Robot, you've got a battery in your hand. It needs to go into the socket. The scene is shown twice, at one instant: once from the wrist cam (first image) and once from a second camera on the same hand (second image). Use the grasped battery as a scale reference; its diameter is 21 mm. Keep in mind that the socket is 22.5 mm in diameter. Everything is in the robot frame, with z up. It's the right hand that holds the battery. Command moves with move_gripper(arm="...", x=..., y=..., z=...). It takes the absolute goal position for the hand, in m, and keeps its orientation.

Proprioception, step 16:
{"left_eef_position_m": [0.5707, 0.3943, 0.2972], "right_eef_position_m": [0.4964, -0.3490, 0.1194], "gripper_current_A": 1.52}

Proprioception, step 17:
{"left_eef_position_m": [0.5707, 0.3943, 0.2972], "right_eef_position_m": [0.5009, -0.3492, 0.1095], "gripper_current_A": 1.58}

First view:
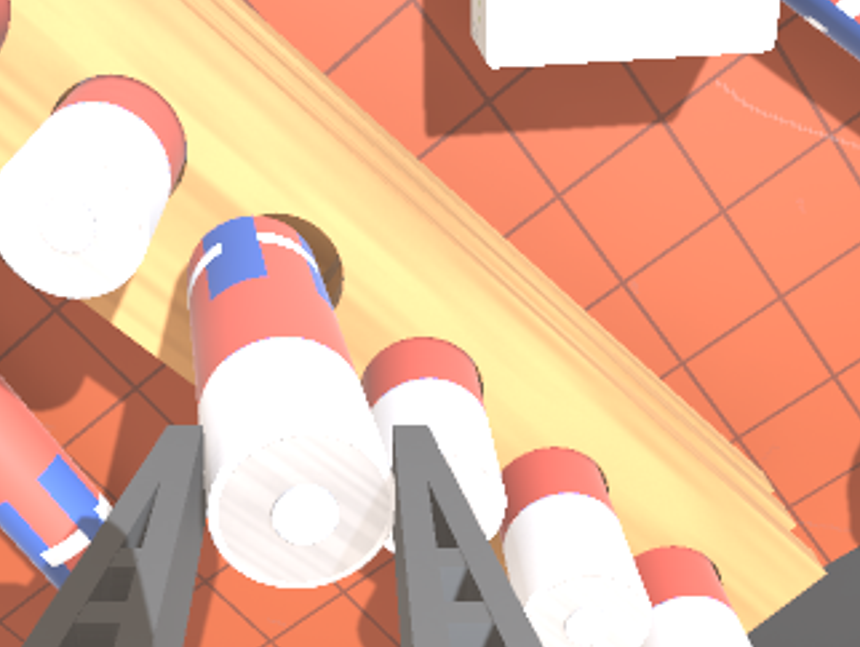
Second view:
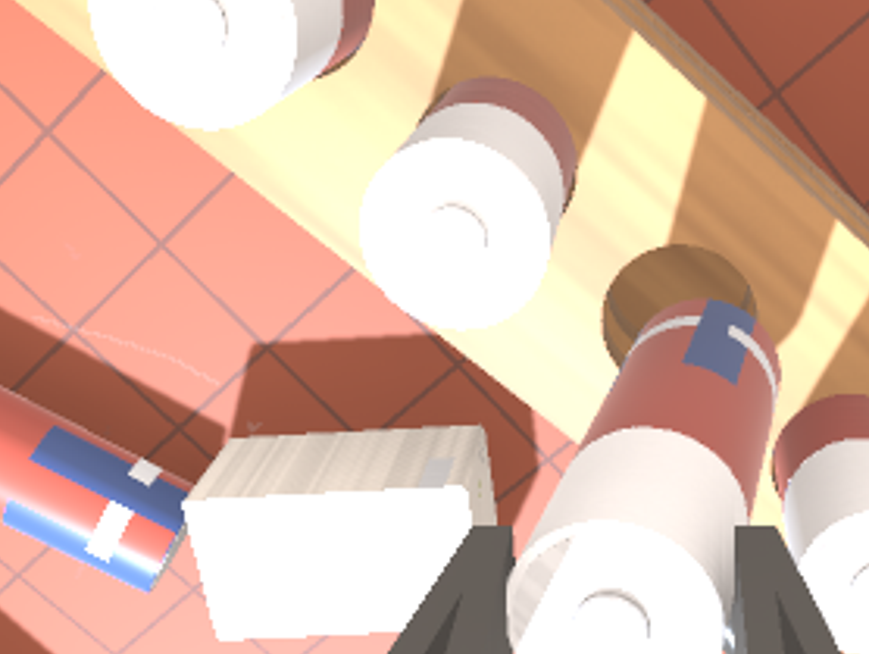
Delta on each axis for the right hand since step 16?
[0.0045, -0.0002, -0.0099]
